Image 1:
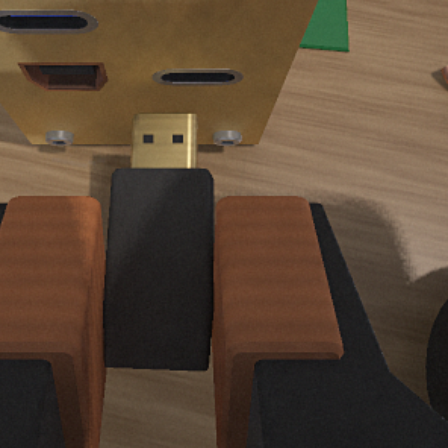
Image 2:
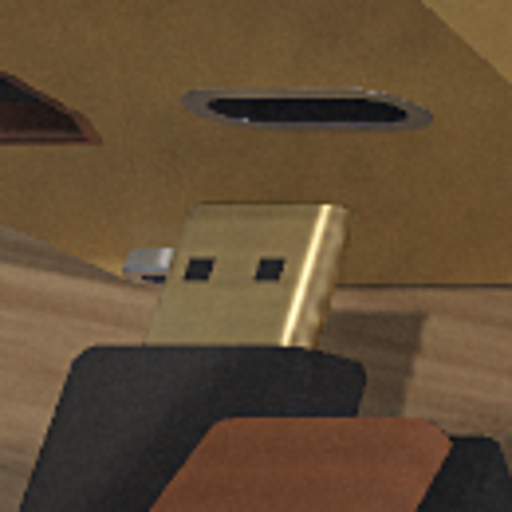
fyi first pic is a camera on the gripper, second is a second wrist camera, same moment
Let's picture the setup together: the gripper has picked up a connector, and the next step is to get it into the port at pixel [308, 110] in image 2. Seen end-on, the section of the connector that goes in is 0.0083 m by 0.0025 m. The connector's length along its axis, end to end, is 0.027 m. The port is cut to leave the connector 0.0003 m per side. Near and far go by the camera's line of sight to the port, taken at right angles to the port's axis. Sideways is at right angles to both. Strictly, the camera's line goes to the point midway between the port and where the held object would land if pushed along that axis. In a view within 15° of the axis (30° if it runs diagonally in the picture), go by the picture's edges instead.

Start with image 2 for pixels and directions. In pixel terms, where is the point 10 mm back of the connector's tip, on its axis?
(205, 423)
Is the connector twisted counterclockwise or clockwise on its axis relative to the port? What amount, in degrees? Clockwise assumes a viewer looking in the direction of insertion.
7° counterclockwise
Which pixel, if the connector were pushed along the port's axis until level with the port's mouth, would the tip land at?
(292, 154)
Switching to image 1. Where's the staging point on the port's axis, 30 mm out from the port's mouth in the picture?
(202, 378)
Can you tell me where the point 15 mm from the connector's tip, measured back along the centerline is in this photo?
(161, 244)
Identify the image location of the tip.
(165, 114)
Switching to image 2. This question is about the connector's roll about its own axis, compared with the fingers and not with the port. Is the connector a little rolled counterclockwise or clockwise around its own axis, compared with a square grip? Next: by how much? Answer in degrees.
7° counterclockwise
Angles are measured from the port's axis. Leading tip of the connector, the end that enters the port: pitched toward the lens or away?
Toward the lens
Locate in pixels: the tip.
(275, 206)
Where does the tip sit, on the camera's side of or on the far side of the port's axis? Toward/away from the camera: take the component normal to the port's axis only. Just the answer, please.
Far side
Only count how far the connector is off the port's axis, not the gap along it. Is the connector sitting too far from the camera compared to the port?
Yes
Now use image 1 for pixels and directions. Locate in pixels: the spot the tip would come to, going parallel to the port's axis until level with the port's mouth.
(165, 94)
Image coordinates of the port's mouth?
(197, 77)
